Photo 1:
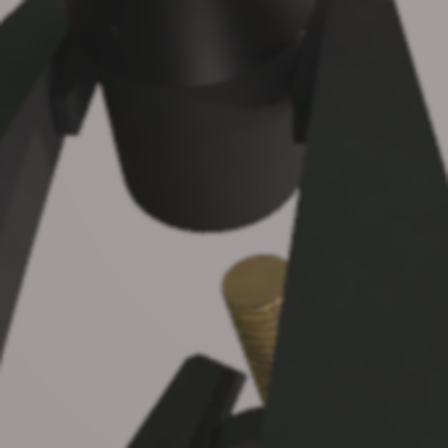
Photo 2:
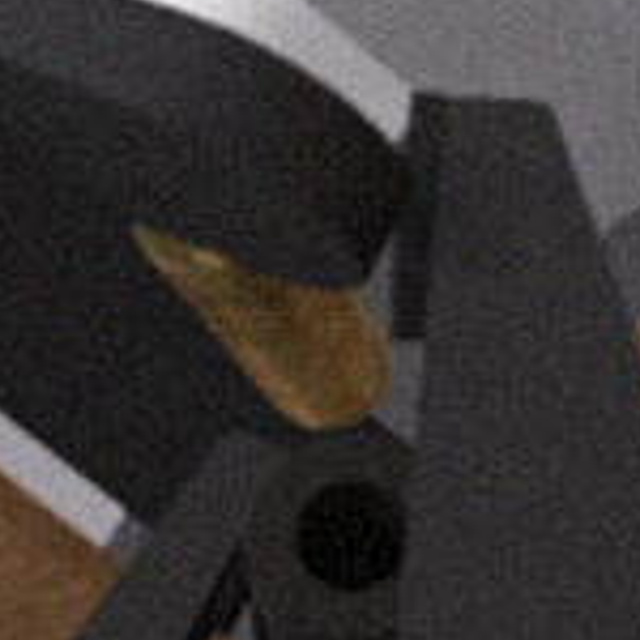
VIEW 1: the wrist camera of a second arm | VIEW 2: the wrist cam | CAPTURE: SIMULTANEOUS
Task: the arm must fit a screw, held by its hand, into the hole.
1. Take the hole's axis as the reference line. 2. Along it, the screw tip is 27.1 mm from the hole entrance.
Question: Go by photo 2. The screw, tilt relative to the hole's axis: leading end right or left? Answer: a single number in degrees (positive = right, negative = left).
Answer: +13
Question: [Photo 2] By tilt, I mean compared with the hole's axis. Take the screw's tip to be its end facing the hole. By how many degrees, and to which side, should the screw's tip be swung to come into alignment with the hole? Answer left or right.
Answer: 13 degrees, left
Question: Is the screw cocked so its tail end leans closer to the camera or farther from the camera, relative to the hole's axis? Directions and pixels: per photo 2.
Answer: closer
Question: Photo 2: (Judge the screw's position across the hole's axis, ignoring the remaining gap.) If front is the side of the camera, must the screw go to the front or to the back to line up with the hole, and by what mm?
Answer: To the front, 3.8 mm.
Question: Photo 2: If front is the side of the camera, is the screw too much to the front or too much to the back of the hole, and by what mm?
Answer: Too much to the back, 3.8 mm.
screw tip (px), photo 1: (257, 279)
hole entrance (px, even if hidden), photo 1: (214, 160)
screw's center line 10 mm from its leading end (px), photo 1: (273, 330)
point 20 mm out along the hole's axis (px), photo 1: (232, 267)
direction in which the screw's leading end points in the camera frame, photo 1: [-0.14, -0.80, -0.58]
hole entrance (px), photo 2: (353, 535)
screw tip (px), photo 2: (331, 371)
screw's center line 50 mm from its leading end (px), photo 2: (91, 50)
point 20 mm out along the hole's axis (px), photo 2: (342, 450)
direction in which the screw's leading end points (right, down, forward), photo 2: [0.21, 0.43, 0.88]
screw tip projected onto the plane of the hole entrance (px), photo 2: (347, 496)
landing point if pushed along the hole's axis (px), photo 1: (238, 138)
